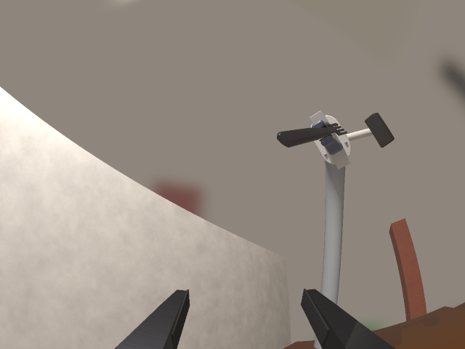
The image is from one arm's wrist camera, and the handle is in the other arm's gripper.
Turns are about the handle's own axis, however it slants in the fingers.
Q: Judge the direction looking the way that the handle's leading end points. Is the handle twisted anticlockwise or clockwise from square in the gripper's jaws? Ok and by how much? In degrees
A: clockwise, 19°
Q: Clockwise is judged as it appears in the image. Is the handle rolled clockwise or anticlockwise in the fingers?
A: anticlockwise
